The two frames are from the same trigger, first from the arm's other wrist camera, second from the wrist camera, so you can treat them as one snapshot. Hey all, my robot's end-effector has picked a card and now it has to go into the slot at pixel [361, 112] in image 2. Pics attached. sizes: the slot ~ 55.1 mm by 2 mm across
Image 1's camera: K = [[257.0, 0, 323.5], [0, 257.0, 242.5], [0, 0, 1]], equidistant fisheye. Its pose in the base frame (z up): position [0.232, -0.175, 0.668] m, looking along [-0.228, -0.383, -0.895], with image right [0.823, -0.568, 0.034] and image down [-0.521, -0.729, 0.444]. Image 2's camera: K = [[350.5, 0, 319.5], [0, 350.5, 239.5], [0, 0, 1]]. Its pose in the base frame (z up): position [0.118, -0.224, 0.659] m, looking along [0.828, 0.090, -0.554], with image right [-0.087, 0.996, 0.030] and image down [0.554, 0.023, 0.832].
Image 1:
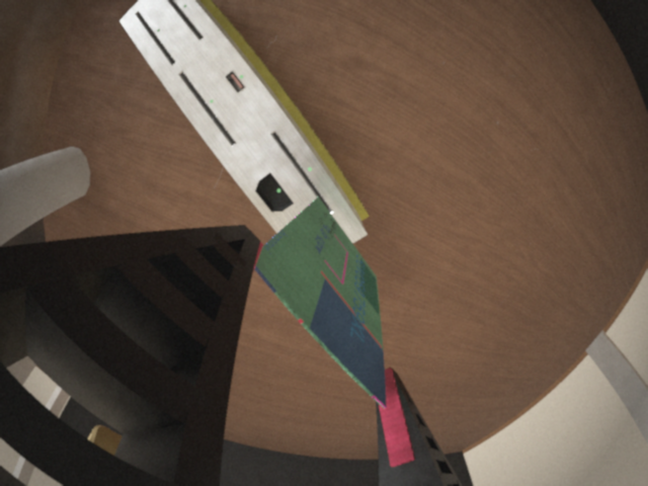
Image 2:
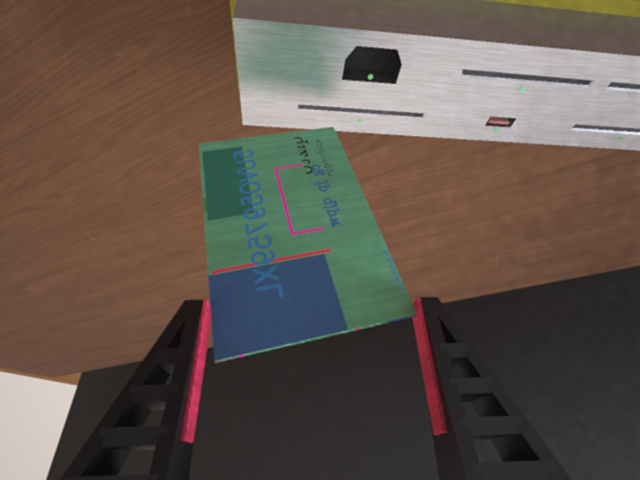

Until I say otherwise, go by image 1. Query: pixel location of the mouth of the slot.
(303, 173)
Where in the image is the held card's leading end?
(348, 238)
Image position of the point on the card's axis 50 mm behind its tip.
(340, 281)
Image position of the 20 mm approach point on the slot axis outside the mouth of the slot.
(301, 181)
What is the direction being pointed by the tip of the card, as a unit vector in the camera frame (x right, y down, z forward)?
[0.14, -0.31, 0.94]
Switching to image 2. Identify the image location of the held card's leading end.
(268, 135)
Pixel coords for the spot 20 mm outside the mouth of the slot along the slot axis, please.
(366, 143)
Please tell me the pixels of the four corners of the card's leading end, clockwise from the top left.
(202, 142), (330, 126), (329, 128), (202, 144)
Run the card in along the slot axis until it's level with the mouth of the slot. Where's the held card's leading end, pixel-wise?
(270, 110)
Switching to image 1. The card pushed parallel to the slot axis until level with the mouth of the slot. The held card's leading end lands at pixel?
(344, 226)
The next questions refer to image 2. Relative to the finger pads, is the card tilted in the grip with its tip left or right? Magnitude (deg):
left, 12°
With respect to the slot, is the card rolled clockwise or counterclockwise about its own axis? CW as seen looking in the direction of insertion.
counterclockwise
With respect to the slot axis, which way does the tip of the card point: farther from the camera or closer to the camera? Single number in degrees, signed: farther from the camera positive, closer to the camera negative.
2
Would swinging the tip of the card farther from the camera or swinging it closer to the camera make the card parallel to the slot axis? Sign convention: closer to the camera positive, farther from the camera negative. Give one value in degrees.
2
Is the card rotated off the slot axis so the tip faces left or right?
left
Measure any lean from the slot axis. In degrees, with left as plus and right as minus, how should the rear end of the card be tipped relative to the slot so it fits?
+12°
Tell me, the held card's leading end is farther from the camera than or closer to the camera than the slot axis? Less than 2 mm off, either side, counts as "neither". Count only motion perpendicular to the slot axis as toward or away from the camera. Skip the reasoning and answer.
closer
